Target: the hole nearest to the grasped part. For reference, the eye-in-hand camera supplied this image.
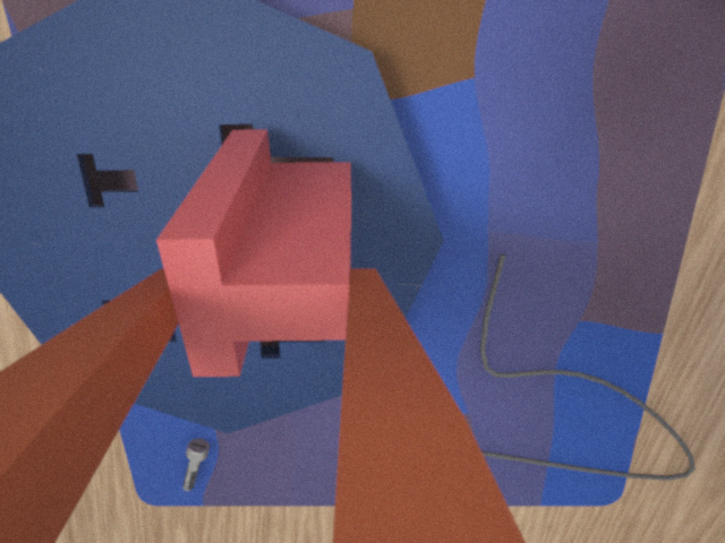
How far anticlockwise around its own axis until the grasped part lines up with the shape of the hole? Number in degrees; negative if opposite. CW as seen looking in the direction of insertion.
1
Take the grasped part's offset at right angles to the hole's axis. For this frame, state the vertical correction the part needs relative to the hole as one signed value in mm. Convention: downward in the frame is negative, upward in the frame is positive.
+0.7 mm
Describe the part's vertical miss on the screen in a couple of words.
Too far down
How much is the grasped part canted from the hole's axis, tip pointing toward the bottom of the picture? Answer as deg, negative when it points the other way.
-10
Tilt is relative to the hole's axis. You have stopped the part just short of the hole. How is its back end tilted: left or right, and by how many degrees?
Right, 2°
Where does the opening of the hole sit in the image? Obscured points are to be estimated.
[279, 180]
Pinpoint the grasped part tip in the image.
[295, 184]
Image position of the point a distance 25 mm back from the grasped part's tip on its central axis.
[288, 213]
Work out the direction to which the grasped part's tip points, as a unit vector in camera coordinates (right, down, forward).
[-0.02, -0.54, 0.84]
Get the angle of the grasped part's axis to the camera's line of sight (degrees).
24
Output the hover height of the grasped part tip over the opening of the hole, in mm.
3.5
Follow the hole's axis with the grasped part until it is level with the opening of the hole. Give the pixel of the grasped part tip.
[297, 182]
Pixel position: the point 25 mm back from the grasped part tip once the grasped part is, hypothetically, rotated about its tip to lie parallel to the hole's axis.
[284, 201]
